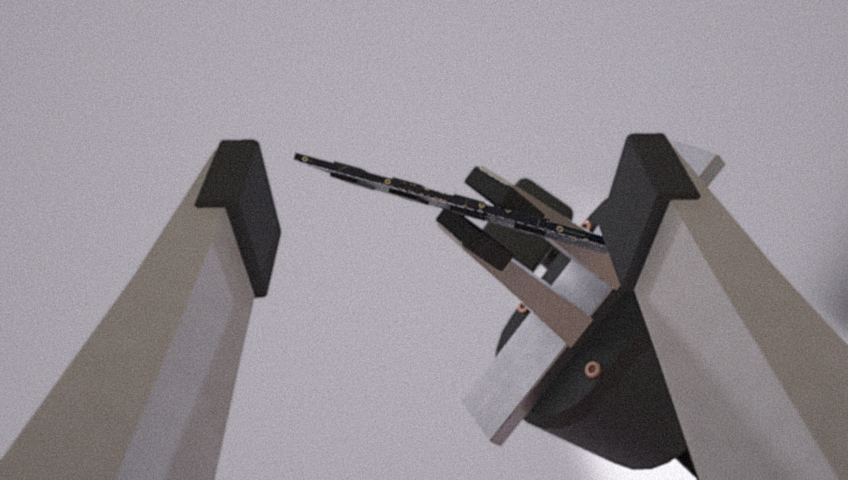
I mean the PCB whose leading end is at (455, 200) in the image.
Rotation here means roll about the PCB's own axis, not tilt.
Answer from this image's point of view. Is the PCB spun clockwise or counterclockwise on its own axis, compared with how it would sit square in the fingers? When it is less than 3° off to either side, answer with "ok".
counterclockwise
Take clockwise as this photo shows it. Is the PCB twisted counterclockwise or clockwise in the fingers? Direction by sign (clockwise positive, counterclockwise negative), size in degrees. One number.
-21
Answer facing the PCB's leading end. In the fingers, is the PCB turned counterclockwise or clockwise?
counterclockwise
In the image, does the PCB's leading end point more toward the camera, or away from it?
toward
